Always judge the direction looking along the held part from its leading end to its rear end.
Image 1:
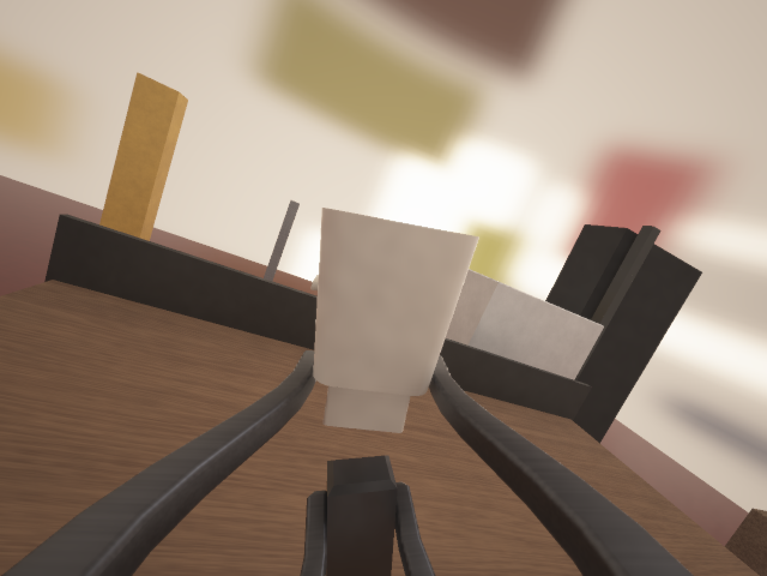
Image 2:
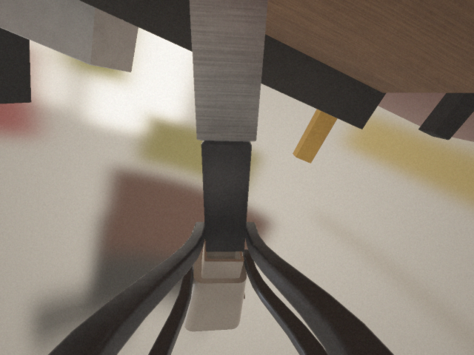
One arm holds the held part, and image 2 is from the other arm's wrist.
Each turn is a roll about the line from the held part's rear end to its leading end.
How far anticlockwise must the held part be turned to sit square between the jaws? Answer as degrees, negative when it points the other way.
4
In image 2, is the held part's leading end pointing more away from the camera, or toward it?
toward
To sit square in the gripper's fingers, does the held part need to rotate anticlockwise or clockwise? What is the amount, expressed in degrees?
anticlockwise, 4°
